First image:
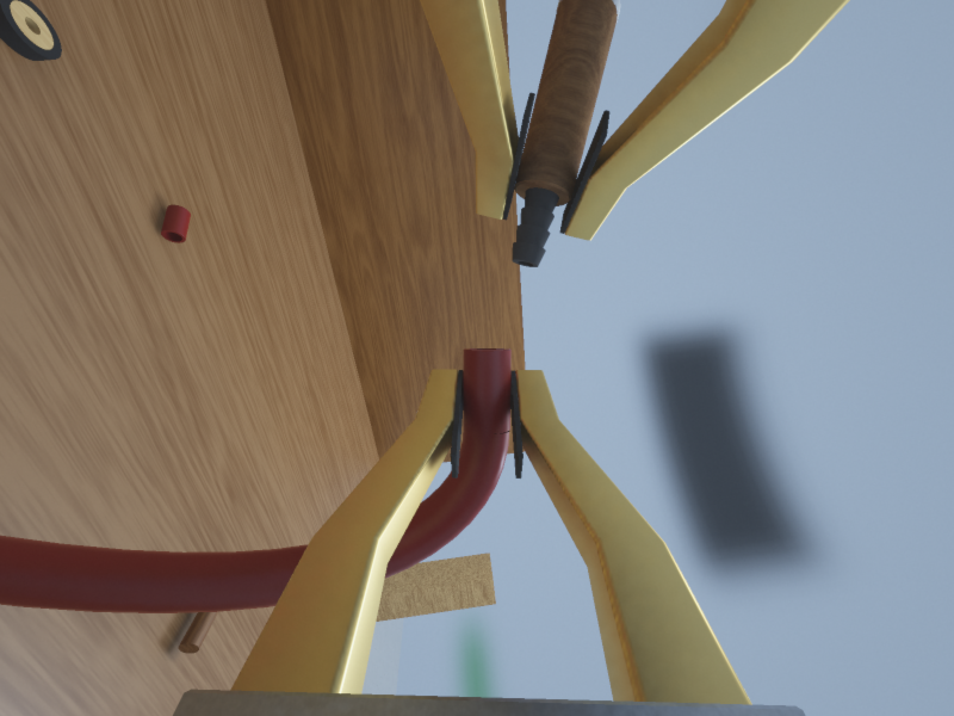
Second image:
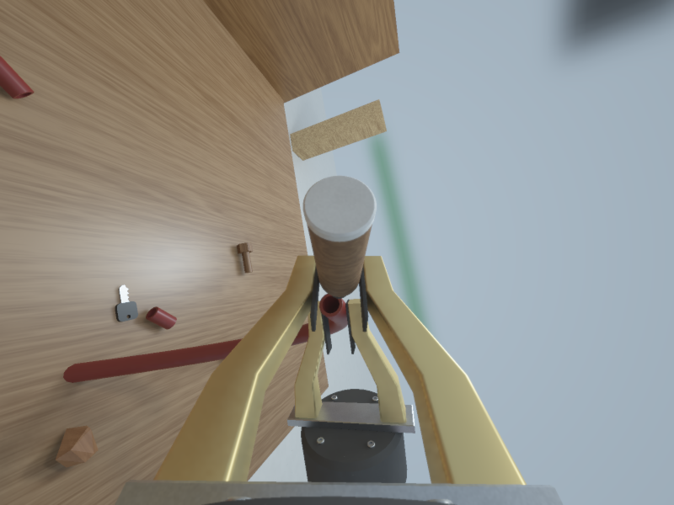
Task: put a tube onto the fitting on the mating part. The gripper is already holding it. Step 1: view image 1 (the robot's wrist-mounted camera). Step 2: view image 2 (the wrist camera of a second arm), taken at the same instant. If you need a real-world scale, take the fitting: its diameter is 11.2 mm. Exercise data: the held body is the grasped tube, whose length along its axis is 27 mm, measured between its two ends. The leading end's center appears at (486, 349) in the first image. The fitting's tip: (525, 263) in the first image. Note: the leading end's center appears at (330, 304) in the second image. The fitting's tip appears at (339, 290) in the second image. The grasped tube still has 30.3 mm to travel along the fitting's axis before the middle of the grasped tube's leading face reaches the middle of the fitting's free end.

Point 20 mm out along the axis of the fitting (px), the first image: (510, 323)
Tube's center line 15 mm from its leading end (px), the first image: (486, 393)
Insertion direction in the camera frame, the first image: [0.24, -0.97, -0.08]
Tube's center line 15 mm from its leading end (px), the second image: (336, 309)
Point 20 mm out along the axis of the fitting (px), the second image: (339, 300)
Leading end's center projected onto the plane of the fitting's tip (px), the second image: (329, 291)
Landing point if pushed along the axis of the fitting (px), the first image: (508, 259)
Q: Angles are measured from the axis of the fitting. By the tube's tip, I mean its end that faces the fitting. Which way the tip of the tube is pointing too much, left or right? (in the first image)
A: It points too much to the left.
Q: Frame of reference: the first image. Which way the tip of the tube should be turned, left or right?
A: It should be turned to the right.
